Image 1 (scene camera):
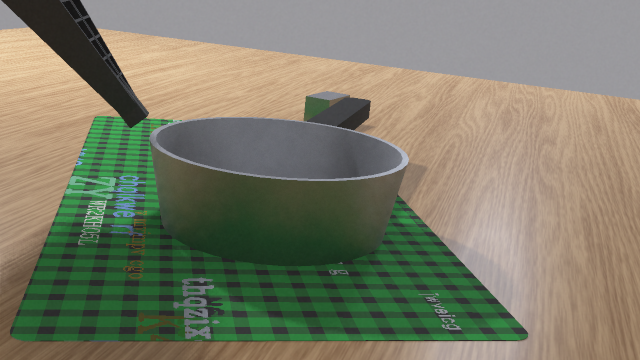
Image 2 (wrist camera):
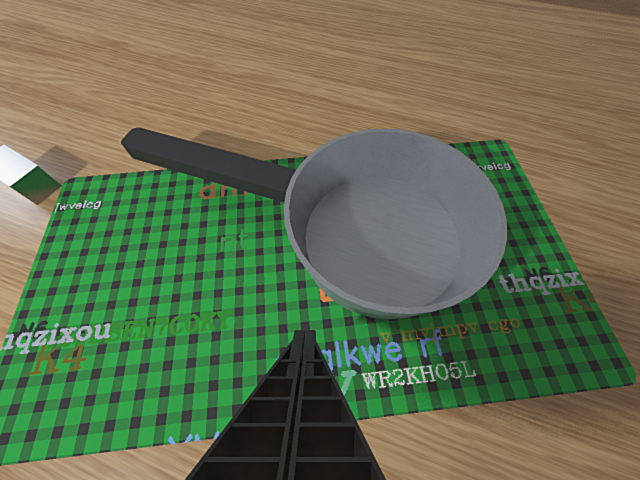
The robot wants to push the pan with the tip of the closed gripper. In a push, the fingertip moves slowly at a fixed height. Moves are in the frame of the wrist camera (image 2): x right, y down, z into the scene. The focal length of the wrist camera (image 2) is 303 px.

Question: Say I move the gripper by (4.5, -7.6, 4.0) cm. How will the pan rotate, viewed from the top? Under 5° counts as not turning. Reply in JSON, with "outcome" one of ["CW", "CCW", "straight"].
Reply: {"outcome": "straight"}

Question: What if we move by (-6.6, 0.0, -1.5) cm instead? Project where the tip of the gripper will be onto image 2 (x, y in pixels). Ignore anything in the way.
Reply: (171, 350)
